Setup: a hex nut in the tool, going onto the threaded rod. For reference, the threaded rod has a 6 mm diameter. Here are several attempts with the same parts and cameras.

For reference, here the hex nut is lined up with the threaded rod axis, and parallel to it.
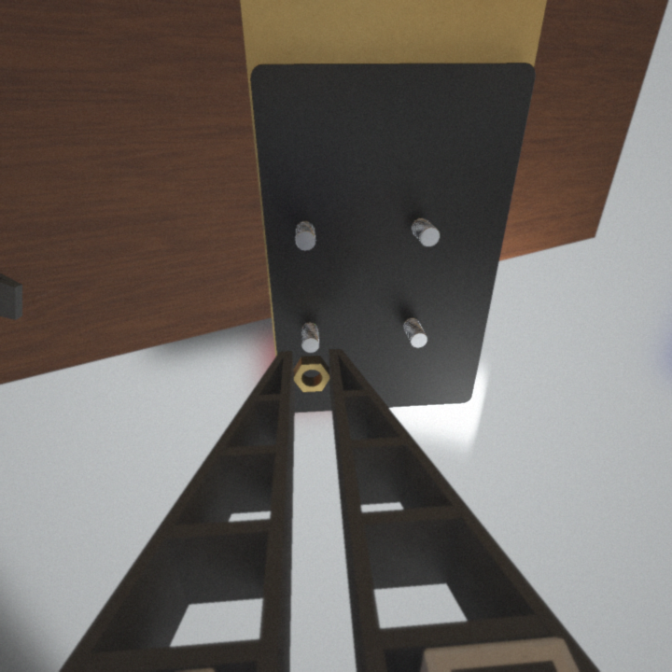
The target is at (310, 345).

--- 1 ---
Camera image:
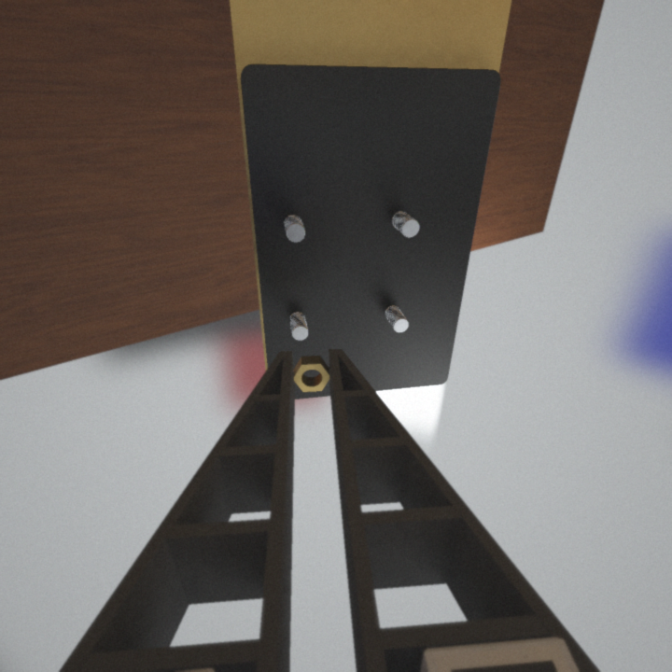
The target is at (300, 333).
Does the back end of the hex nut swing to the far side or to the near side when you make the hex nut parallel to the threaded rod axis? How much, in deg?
2 deg to the far side

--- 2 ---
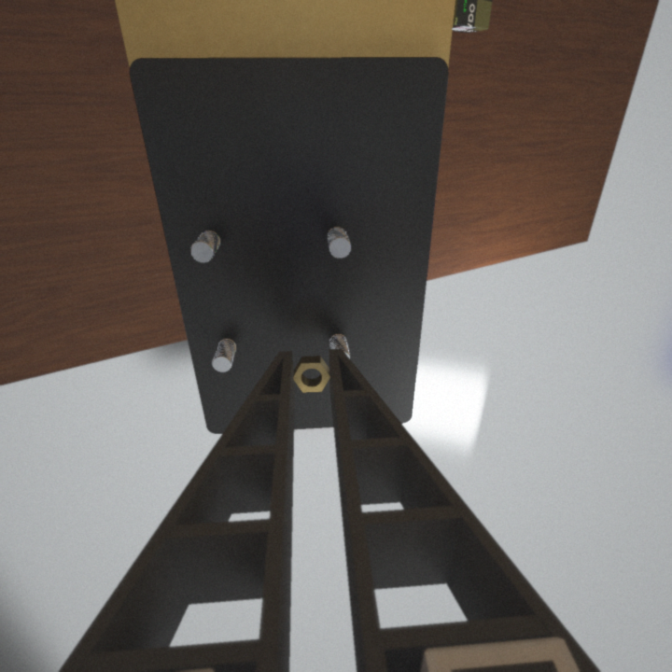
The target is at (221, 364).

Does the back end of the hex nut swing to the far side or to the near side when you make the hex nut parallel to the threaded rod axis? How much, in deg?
5 deg to the far side

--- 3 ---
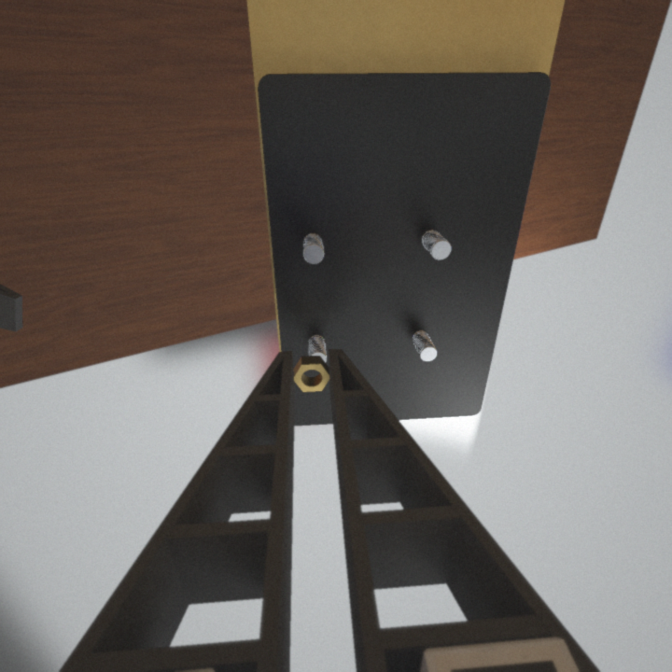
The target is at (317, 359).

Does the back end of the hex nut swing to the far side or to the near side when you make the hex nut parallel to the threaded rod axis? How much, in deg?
0 deg

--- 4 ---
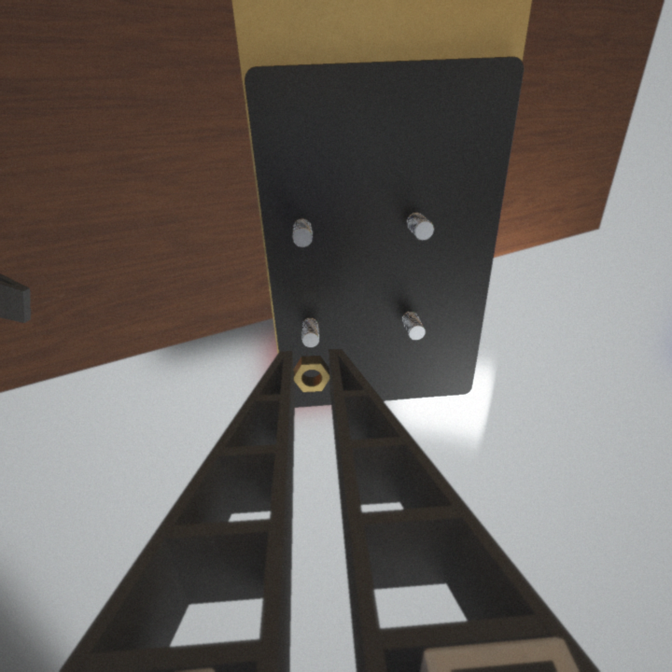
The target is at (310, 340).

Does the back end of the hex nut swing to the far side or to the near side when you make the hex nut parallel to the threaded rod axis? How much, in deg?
0 deg

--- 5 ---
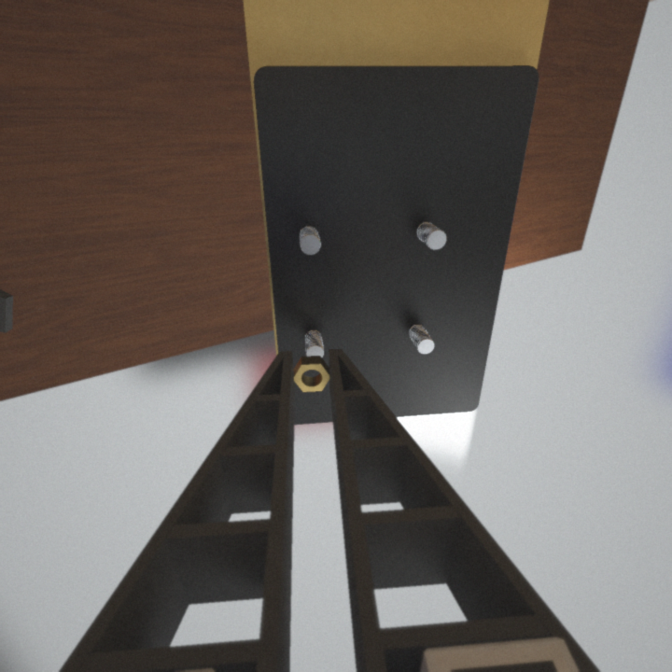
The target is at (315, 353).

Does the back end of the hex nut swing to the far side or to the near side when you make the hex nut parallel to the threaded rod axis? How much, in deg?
2 deg to the near side

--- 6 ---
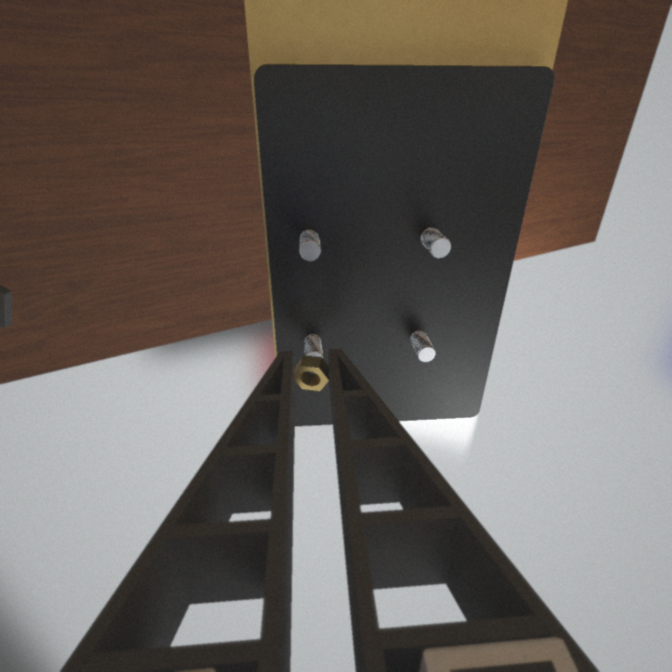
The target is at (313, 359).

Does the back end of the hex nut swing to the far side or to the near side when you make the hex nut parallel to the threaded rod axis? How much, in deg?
10 deg to the near side

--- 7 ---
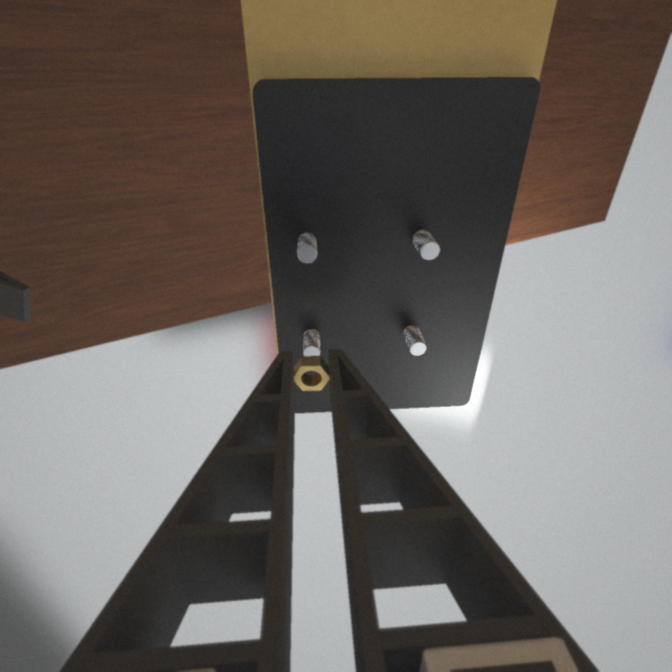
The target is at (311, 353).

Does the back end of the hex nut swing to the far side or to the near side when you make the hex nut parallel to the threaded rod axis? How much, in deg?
4 deg to the near side
